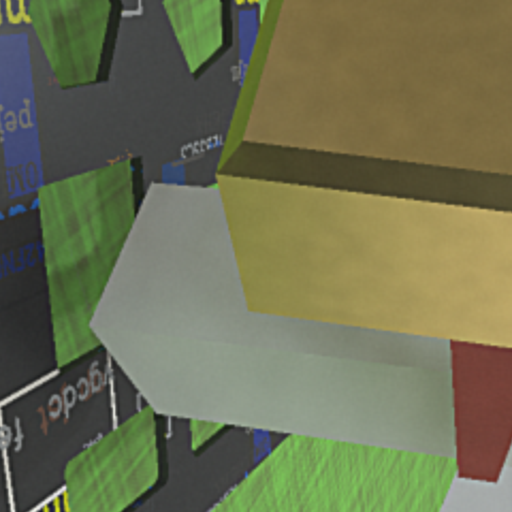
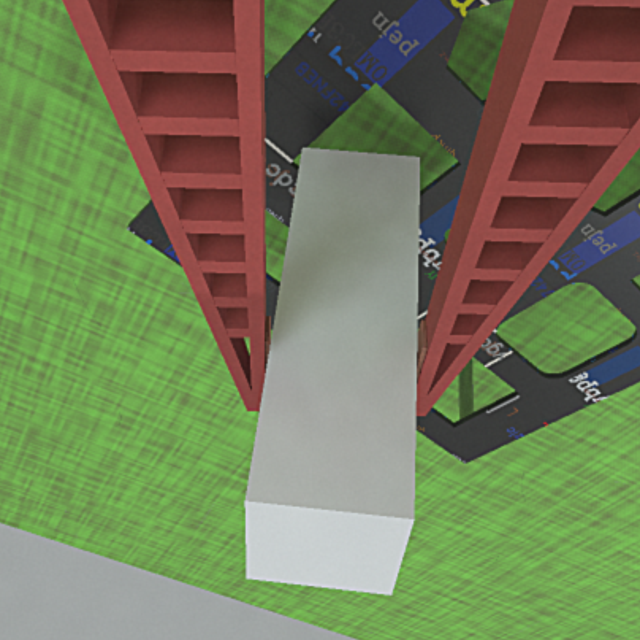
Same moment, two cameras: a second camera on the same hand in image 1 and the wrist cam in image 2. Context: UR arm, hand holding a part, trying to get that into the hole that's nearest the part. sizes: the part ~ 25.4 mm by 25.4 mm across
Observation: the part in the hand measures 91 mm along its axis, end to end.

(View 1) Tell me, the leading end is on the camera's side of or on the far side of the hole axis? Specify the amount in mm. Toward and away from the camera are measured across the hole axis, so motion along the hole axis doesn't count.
1.8 mm to the far side
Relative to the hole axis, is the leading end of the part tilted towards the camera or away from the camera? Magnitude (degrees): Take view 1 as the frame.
0 degrees
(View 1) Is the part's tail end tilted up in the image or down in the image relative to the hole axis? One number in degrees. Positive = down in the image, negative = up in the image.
0
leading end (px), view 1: (154, 301)
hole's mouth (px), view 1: (101, 261)
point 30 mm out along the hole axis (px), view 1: (282, 282)
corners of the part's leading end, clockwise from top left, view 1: (151, 182), (207, 282), (156, 413), (88, 325)
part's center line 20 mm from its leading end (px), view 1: (274, 316)
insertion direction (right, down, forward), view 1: [-0.95, -0.14, 0.27]
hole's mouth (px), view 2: (374, 164)
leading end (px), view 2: (355, 201)
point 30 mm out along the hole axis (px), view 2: (367, 250)
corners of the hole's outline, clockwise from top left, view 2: (289, 164), (375, 82), (461, 164), (372, 233)
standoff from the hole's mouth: 8.5 mm
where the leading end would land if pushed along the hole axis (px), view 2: (357, 178)
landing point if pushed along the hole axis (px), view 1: (105, 295)
